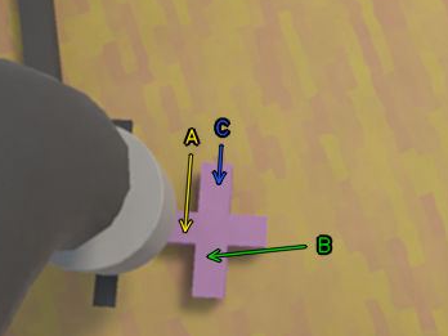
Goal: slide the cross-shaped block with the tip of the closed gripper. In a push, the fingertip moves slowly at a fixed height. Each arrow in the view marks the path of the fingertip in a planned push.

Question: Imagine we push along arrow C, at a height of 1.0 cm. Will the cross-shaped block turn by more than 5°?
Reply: No
